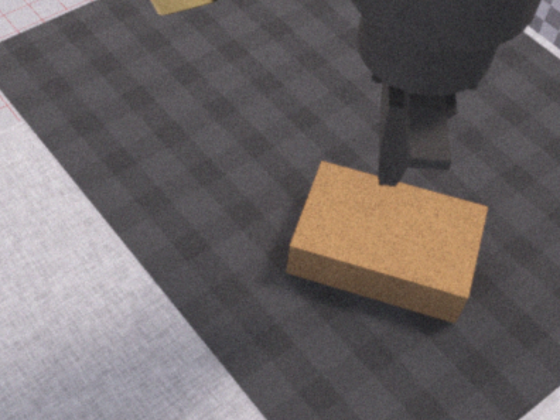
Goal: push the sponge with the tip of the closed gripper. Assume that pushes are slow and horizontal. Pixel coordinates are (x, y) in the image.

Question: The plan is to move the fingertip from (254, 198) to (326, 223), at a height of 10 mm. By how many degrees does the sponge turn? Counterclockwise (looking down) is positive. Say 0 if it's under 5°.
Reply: 0
